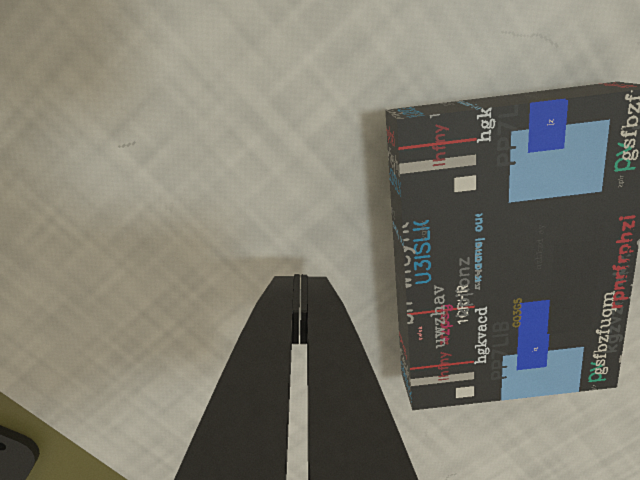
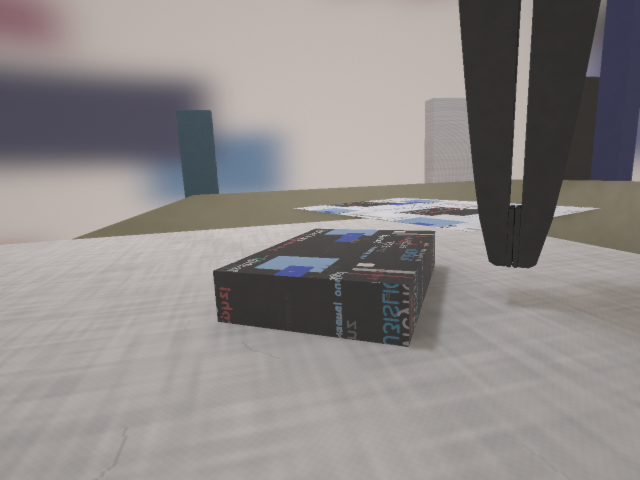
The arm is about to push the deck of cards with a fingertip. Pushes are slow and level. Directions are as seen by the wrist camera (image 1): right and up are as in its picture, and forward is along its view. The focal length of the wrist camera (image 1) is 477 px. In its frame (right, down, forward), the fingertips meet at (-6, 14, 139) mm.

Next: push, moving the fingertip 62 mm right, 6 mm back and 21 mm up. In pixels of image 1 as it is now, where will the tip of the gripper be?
(524, 216)

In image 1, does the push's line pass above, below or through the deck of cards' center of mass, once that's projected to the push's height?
Above it

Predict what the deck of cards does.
It slides, and turns clockwise by about 25° (seen from above).
